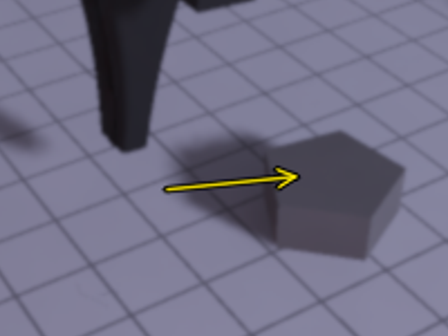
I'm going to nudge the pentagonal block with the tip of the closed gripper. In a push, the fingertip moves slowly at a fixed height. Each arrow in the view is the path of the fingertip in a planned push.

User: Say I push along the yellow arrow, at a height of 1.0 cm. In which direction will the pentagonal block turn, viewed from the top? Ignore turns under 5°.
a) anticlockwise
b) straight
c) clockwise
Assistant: c

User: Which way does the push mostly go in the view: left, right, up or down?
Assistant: right
